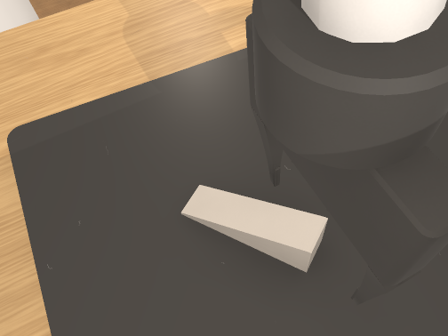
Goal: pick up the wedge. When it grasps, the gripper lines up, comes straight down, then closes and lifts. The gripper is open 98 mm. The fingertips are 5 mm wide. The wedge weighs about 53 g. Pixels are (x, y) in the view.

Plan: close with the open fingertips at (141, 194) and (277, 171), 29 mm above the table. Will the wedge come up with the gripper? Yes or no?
No
